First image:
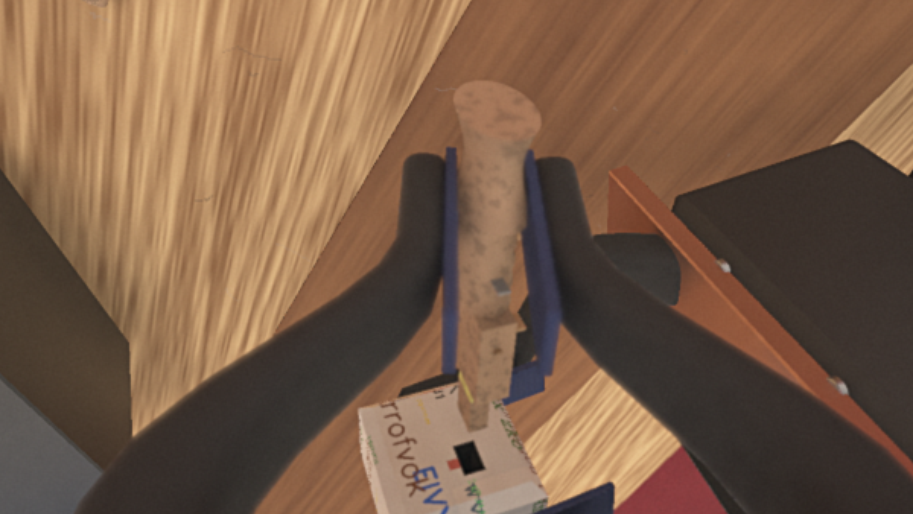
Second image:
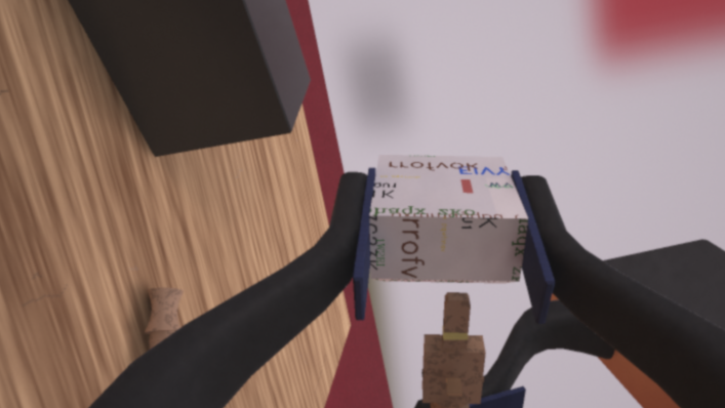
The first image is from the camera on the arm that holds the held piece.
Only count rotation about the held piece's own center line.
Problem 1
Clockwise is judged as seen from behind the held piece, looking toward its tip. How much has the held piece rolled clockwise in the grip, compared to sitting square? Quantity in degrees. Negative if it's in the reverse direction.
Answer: -19.4
